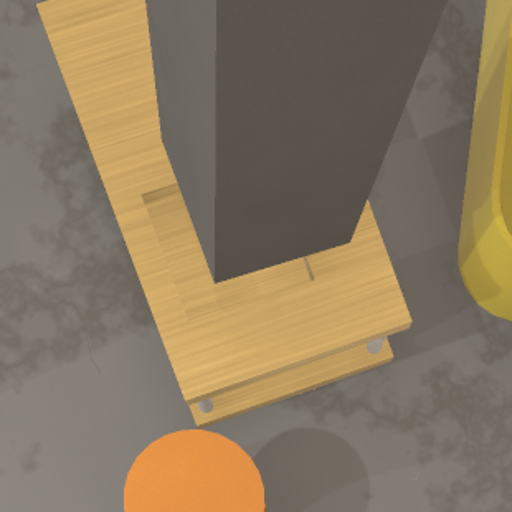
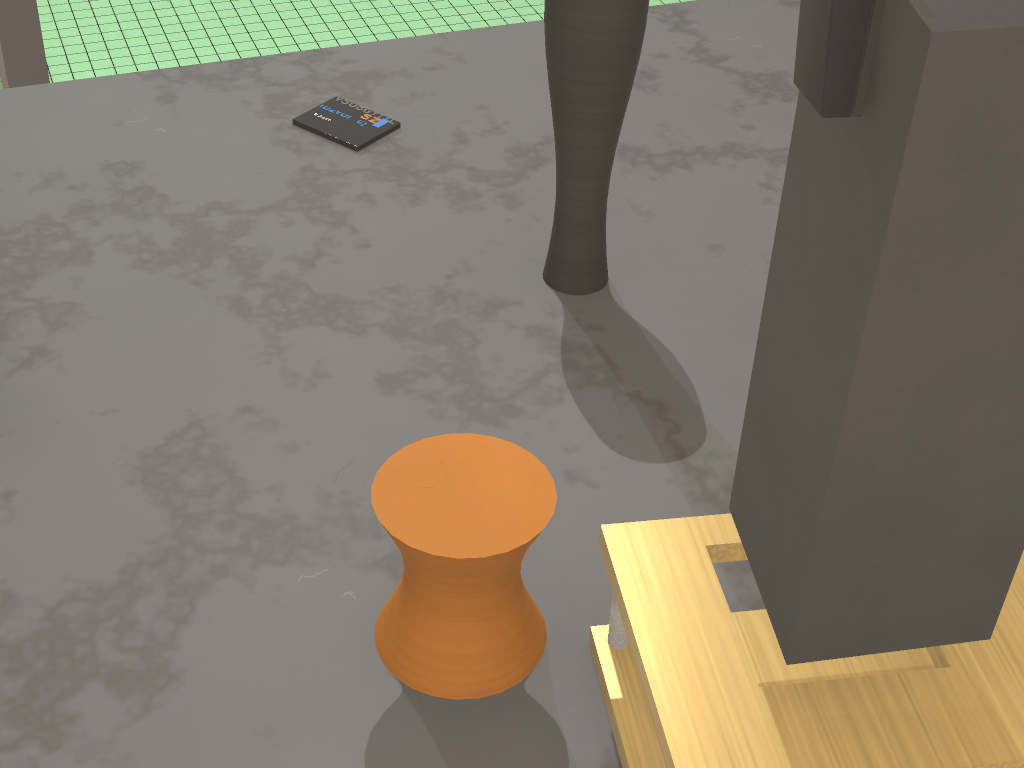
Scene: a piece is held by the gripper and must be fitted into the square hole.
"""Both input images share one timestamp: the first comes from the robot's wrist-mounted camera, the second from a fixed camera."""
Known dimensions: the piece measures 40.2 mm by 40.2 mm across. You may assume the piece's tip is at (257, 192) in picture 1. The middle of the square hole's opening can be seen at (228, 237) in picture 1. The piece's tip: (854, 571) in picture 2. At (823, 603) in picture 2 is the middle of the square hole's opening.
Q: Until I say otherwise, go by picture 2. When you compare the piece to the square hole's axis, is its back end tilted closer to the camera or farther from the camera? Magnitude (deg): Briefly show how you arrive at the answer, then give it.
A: If it were straight, the piece would be seen about 47° from end-on
It's seen about 42° from end-on
Its back end leans 47 - 42 = 5° closer to the camera, so its tip points farther from the camera
Answer: Closer, 5 degrees
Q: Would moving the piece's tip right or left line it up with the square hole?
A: Left
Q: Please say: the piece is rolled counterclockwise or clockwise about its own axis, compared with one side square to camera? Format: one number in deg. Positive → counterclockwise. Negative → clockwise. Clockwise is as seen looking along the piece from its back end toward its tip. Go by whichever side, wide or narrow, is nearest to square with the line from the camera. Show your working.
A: Across its tip, its midline runs from (756, 582) to (950, 559)
Square to the camera, that would run from (755, 543) to (956, 599)
So it's rolled about 30° counterclockwise
Answer: 30
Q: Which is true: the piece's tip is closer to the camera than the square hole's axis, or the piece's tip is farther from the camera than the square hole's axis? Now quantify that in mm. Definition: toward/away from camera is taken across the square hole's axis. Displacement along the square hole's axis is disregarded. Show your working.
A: Picture 2: tip at (854, 571), square hole at (823, 603)
Picture 1: tip at (257, 192), square hole at (228, 237)
Let g be the gap along the axis, d the offset away from picture 2's camera, and s the offset to the right in picture 2
s ≈ 4.4 mm
In picture 2 it looks 7.8 mm out along the axis: 0.71 g + 0.7 d - 0.01 s = 7.8
In picture 1 it looks 9.4 mm across the axis (right is positive): -0.97 d + 0.26 s = 9.4
Solving: g = 19.4 mm, d = -8.5 mm
Answer: Closer, 8.5 mm
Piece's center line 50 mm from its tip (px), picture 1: (273, 57)
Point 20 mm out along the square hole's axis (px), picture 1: (224, 201)
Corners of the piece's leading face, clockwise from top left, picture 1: (161, 139), (300, 102), (350, 242), (214, 283)
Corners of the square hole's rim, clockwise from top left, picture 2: (705, 545), (880, 529), (951, 666), (759, 687)
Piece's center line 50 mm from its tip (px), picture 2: (903, 385)
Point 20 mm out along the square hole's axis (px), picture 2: (839, 535)
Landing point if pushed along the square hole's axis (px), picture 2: (837, 637)
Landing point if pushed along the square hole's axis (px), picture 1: (259, 228)
